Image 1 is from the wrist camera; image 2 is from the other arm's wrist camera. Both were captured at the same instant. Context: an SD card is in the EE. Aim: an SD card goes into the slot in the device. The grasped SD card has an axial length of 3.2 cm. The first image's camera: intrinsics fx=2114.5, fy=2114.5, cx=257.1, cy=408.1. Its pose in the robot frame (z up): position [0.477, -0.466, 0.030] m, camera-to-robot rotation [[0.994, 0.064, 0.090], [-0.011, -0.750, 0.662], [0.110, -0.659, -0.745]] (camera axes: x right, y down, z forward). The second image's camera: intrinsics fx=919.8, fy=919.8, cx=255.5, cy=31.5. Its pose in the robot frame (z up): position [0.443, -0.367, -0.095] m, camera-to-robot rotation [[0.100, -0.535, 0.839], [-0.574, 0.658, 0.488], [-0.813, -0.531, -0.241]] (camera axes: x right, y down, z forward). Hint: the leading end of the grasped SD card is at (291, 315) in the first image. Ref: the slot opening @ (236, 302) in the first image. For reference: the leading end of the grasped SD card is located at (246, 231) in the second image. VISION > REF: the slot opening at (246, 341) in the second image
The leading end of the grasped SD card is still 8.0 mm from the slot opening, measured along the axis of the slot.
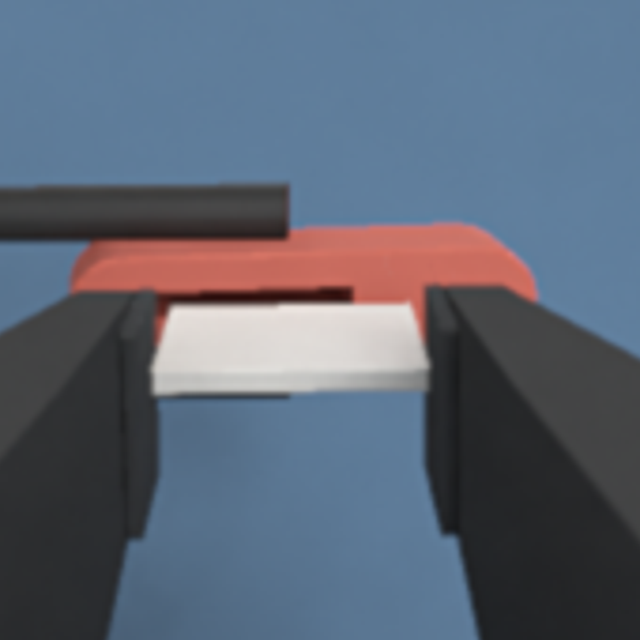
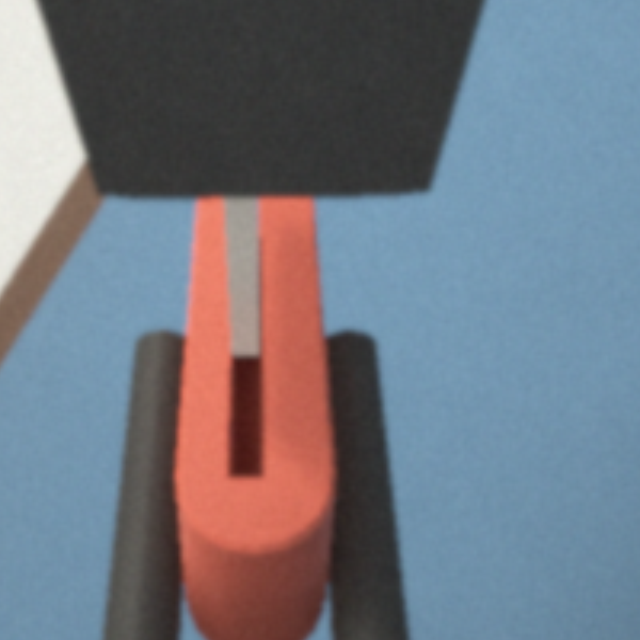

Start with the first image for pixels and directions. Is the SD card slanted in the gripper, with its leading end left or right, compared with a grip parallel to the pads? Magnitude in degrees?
0 degrees

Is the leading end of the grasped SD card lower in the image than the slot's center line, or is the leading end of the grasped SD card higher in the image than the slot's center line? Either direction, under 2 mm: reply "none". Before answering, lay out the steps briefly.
Leading end at (291, 315), slot at (236, 302)
Gap along the axis ≈ 8.0 mm
Pushed straight in, it lands at (283, 301)
Its miss has a component of 0.9 px toward the top of the picture
Scale that way ≈ 9.4 px/mm
Offset = 0.9 / 9.4 = 0.1 mm
Answer: none

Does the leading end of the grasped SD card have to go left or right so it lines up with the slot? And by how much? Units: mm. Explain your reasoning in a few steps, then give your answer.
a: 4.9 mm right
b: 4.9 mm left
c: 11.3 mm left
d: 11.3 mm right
Leading end at (291, 315), slot at (236, 302)
Gap along the axis ≈ 8.0 mm
Pushed straight in, it lands at (283, 301)
Its miss has a component of 47.0 px right
Scale that way ≈ 9.52 px/mm
Offset = 47.0 / 9.52 = 4.9 mm
Answer: b

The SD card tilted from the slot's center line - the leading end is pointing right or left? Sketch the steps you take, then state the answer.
Leading end at (291, 315)
30 mm back along its center line: (290, 376)
If it were straight, that would be at (323, 380)
The difference has a component of 33.2 px left
At about 11.4 px/mm, that's 33.2 / 11.4 = 2.9 mm
Its rear end leans asin(2.9 / 30) = 6° that way, so its leading end points right
Answer: right
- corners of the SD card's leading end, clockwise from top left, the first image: (172, 307), (409, 303), (409, 324), (172, 327)
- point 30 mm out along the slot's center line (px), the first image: (260, 363)
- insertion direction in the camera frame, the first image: [-0.08, -0.23, 0.97]
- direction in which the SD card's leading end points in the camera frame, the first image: [0.02, -0.22, 0.98]
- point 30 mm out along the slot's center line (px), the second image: (244, 44)
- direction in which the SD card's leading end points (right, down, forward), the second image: [0.01, 0.79, 0.61]
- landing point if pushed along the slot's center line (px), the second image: (247, 296)
